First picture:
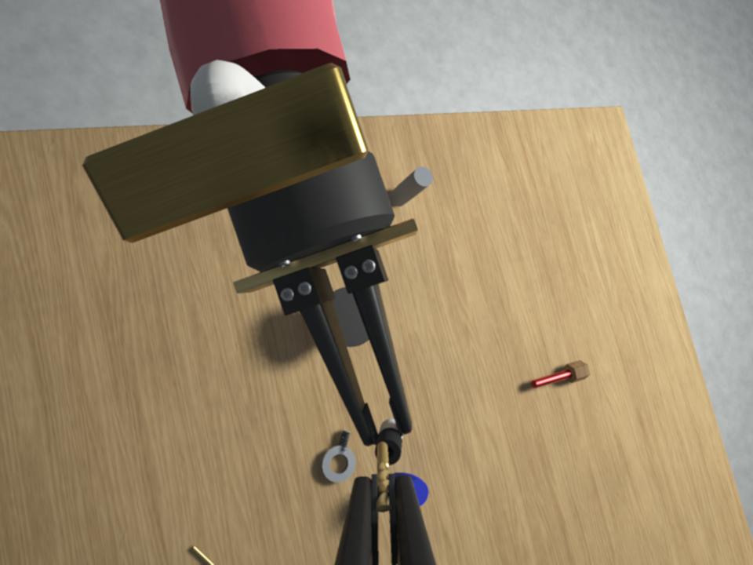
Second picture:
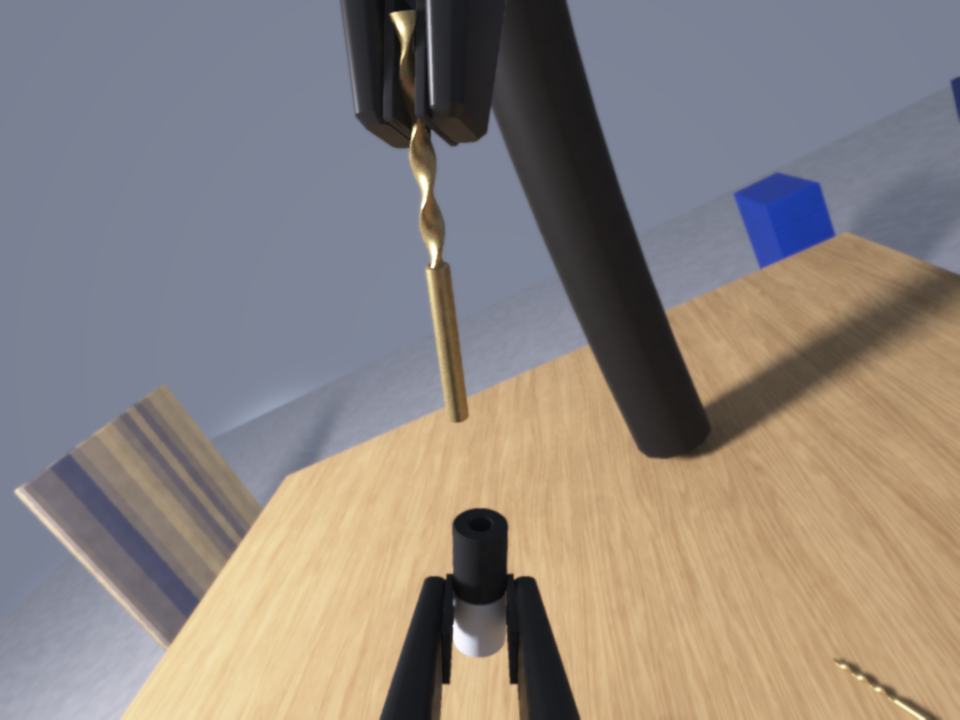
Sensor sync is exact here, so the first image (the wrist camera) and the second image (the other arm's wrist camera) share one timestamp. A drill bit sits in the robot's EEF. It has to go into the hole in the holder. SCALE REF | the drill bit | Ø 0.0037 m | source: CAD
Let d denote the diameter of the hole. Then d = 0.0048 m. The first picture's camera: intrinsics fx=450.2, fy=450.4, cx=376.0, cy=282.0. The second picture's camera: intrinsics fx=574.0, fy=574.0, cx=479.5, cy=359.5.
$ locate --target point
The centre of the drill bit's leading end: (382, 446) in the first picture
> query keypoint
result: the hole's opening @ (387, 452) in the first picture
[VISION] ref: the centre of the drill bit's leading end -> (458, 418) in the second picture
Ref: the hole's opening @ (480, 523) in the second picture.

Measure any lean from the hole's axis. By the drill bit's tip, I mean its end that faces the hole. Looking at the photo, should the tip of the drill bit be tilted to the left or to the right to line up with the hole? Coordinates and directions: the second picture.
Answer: To the left.
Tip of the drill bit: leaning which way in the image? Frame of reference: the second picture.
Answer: Right
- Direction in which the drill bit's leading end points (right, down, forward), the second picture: [0.10, 0.91, 0.41]
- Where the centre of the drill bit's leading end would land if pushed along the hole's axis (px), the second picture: (459, 563)
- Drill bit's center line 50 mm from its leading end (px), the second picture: (414, 97)
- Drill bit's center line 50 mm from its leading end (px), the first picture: (383, 494)
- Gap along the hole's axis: 30 mm
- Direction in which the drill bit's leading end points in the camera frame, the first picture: [0.01, 0.12, 0.99]
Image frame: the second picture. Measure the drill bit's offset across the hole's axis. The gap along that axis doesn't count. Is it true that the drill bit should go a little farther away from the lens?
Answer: Yes
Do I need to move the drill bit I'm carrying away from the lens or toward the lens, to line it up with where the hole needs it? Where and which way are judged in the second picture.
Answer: I need to move it away from the lens.
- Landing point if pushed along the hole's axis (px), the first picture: (387, 422)
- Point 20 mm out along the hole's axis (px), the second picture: (480, 437)
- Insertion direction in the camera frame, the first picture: [0.08, 0.01, 1.00]
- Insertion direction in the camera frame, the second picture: [0.00, 0.94, 0.34]
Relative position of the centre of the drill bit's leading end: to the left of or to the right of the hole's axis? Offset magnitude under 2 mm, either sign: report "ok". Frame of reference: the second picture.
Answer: Left
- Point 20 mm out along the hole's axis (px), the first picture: (385, 470)
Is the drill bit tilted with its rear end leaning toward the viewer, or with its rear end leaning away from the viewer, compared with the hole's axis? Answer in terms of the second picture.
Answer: Toward
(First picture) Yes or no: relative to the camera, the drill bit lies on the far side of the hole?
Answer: No
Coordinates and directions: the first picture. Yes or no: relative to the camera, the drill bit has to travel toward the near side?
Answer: No
